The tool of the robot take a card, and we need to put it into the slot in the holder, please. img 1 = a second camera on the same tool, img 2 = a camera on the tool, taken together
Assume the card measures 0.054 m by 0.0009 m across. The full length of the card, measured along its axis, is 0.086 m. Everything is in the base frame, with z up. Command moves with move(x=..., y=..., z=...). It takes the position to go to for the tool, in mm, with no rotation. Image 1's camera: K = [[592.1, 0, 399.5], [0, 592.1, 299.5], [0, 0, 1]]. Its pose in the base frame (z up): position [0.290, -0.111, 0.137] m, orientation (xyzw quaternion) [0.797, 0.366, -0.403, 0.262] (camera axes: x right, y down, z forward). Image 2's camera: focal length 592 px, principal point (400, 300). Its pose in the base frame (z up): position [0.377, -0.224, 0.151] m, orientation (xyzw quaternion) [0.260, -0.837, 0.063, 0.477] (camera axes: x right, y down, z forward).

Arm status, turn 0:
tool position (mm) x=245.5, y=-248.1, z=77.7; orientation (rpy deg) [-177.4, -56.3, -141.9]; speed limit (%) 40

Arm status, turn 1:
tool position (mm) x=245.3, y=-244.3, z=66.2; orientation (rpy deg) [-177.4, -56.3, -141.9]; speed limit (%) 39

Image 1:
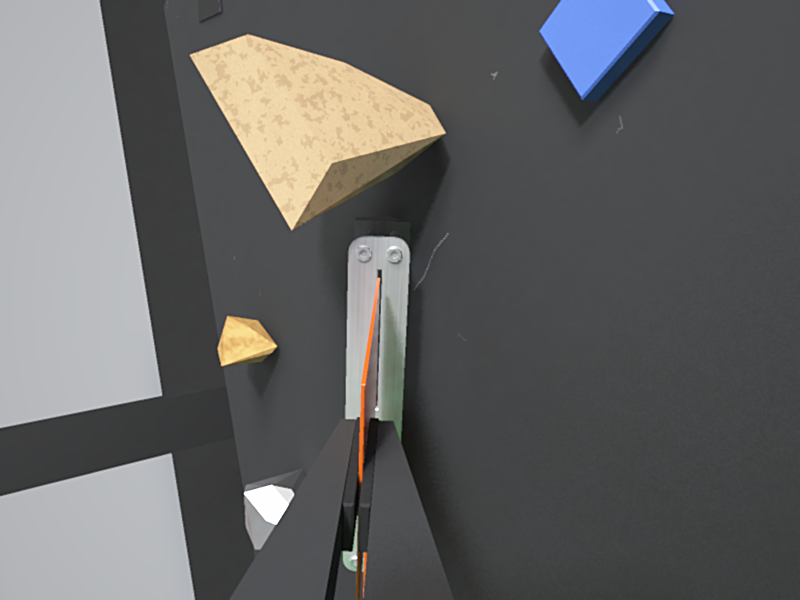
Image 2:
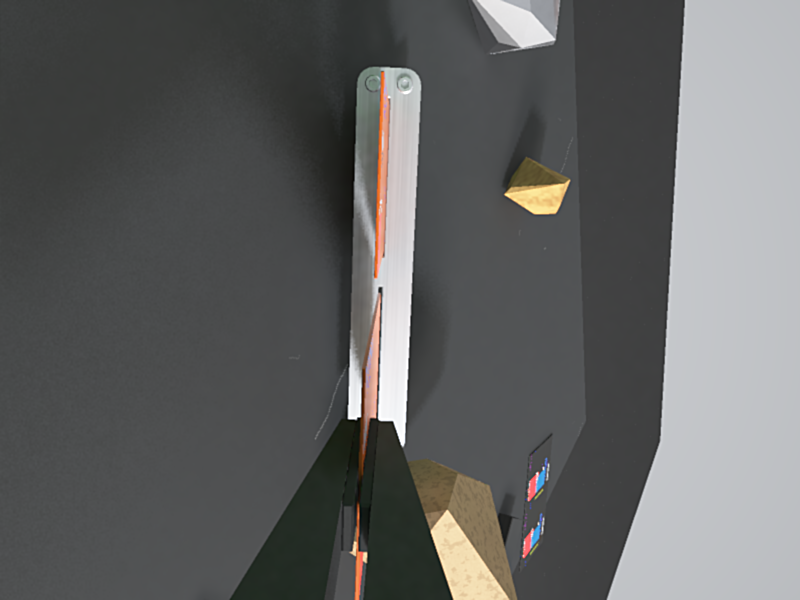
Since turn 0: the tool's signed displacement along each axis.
x=-0.2, y=3.8, z=-11.5
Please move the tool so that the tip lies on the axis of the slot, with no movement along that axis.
move(x=245.3, y=-244.3, z=66.2)
